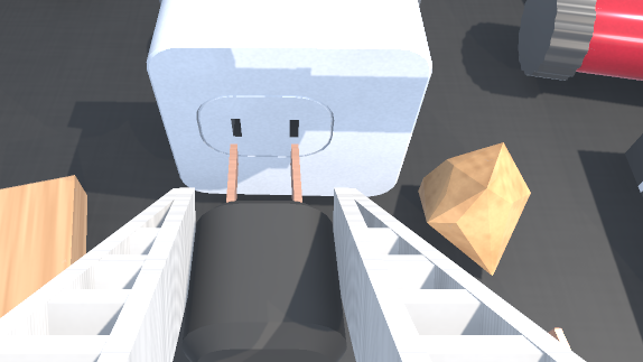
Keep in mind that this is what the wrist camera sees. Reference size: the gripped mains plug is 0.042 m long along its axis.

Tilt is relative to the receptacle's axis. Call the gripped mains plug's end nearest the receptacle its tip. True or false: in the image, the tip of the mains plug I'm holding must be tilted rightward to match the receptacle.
True
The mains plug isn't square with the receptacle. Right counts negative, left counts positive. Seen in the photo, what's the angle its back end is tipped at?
-2°
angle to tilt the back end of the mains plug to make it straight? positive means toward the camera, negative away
-10°
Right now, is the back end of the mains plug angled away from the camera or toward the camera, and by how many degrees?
Toward the camera, 10 degrees
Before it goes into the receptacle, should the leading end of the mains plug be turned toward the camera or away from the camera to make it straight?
toward
